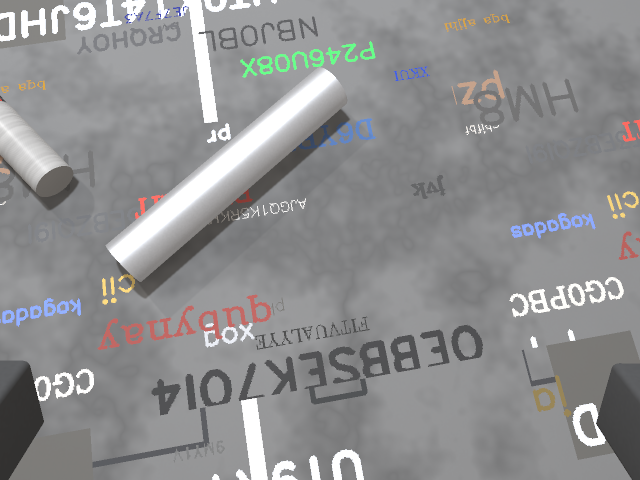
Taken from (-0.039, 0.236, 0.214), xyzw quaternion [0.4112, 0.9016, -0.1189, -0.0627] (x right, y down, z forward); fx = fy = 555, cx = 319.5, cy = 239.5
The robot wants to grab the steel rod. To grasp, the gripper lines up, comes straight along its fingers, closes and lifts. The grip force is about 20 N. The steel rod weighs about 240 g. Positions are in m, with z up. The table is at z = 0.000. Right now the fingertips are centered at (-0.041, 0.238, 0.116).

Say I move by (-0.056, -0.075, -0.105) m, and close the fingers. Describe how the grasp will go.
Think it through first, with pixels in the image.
Open fingertips: (144, 153) and (386, 155)
Their height above the table: 0.011 m
Way in: clear.
The fingers overlap it by 0.014 m from their tips.
They meet a corner or a slope.
That's too steep for friction to hold.
Answer: It slips out of the fingers as they lift.

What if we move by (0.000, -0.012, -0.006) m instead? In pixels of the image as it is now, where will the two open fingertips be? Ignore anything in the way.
(10, 347) and (531, 350)
